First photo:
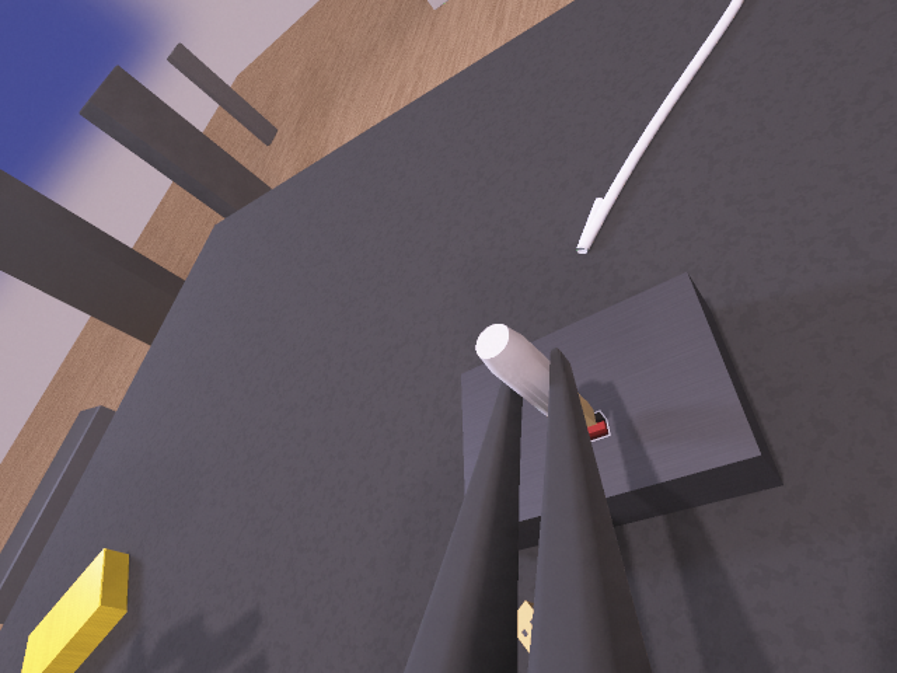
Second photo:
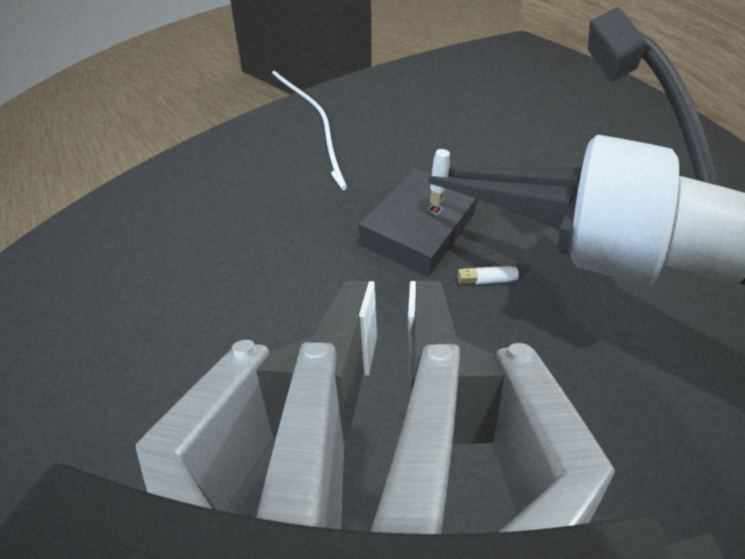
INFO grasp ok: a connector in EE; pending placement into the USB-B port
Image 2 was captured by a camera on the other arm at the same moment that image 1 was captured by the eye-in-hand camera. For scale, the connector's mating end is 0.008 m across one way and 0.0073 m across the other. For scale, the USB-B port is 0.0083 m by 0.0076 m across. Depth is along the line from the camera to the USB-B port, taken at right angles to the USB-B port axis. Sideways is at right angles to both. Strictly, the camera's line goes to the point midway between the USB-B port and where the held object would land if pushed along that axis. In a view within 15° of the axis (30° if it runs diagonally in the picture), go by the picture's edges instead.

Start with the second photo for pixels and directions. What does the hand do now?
It's lined up and straight, so slide it straight in.
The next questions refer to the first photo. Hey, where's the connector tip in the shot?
(580,417)
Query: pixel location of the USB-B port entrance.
(592,427)
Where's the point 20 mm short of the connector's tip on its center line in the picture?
(542,384)
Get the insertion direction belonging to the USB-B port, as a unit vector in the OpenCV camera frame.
[0.62, 0.49, 0.62]
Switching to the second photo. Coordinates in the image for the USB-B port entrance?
(435,209)
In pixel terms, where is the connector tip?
(436,201)
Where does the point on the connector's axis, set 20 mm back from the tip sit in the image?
(439,179)
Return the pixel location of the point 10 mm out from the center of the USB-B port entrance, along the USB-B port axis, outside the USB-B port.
(436,198)
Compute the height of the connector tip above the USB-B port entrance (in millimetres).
7.0
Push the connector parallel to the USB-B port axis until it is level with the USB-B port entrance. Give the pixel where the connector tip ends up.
(435,209)
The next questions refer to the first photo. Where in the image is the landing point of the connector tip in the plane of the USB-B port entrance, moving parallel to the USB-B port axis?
(592,427)
